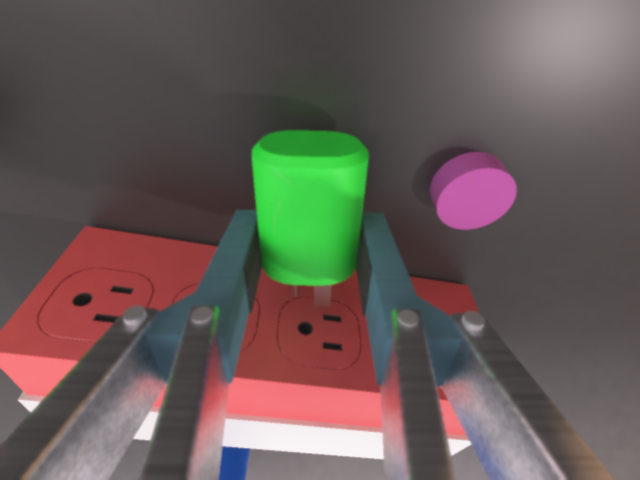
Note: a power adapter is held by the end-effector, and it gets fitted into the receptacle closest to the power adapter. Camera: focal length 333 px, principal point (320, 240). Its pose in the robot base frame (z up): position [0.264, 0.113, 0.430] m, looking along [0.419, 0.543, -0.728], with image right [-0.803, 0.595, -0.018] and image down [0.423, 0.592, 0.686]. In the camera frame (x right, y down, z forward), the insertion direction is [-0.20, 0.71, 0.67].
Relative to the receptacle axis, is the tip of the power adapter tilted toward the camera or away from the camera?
Toward
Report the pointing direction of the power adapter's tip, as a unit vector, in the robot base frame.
[0.61, 0.78, 0.15]
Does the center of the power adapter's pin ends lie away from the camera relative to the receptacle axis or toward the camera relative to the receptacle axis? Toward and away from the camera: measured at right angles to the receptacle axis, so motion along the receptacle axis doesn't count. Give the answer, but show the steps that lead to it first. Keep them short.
Tip at (308, 294), receptacle at (319, 330)
Gap along the axis ≈ 8.7 mm
Pushed straight in, it lands at (305, 306)
Its miss has a component of 17.3 px away from the camera
Scale that way ≈ 2.06 px/mm
Offset = 17.3 / 2.06 = 8.4 mm
Answer: Away
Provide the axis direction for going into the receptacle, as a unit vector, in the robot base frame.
[0.75, 0.67, 0.00]
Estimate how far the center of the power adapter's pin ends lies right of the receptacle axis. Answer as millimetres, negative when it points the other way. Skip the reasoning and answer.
-8.8
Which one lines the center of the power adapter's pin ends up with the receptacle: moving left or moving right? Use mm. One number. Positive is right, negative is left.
8.8
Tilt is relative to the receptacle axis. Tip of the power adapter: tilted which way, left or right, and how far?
12° to the right
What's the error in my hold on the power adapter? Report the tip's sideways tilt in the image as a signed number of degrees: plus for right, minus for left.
12°
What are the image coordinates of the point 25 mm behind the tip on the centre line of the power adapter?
(309, 243)
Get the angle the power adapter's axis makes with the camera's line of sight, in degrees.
46
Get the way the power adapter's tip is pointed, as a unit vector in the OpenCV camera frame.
[-0.03, 0.82, 0.57]
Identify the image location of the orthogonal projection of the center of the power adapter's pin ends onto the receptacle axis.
(324, 318)
